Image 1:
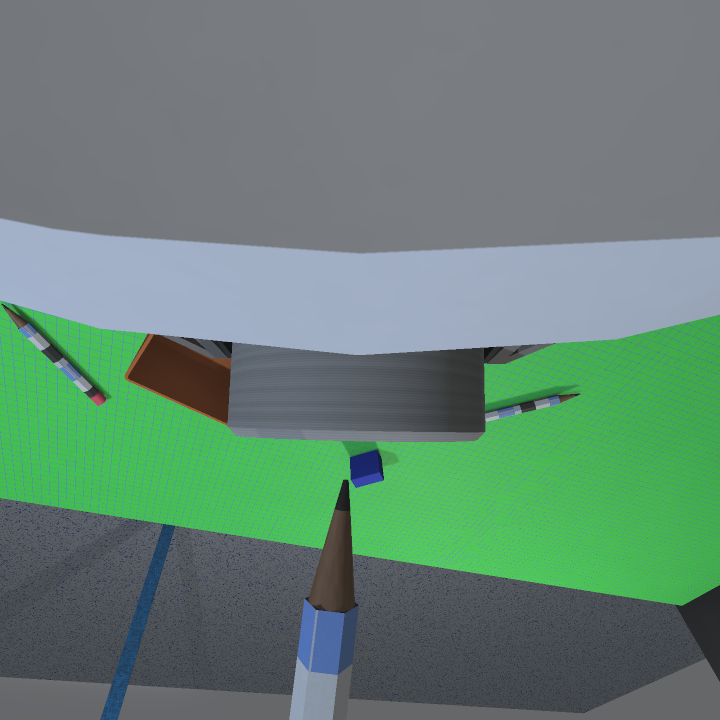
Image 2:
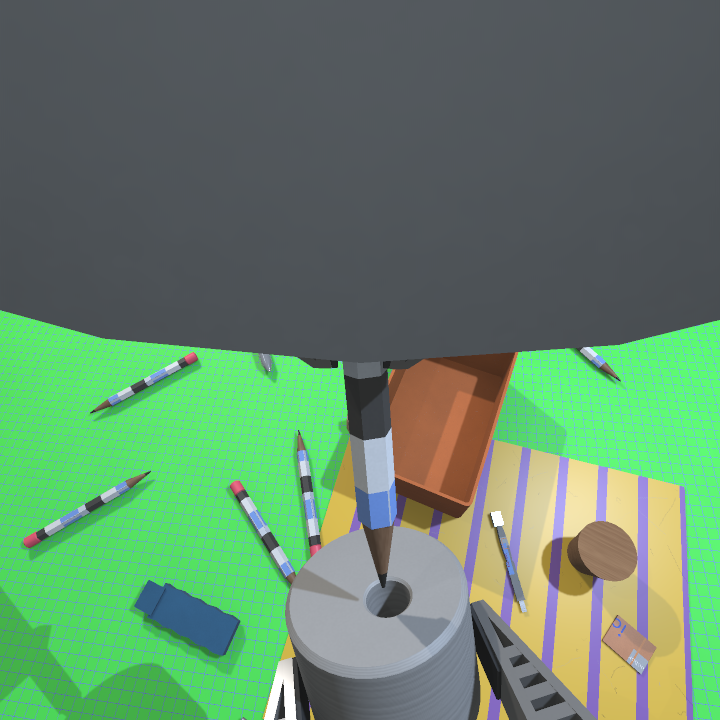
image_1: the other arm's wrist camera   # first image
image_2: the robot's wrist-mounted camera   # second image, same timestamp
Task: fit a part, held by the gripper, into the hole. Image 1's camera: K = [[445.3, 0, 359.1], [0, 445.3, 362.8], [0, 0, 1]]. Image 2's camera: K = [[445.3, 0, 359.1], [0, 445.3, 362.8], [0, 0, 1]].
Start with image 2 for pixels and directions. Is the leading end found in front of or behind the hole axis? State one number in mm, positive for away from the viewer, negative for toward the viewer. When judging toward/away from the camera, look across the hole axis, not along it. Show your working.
Image 2: leading end at [383, 586], hole at [387, 596]
Image 1: leading end at [346, 479], hole at [342, 437]
Let g be the gap along the axis, d the offset away from image 2's camera, and s the offset to the right in image 2
s ≈ -0.6 mm
In image 2 it looks 2.5 mm out along the axis: 0.7 g + 0.72 d = 2.5
In image 1 it looks 8.3 mm out along the axis: 1.0 g - 0.03 d = 8.3
Solving: g = 8.2 mm, d = -4.5 mm
=> -4.5
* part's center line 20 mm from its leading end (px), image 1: [333, 585]
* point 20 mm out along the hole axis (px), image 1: [340, 536]
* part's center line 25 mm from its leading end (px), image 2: [377, 509]
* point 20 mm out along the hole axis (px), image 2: [376, 540]
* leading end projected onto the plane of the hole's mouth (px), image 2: [387, 609]
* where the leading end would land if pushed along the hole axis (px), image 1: [346, 438]
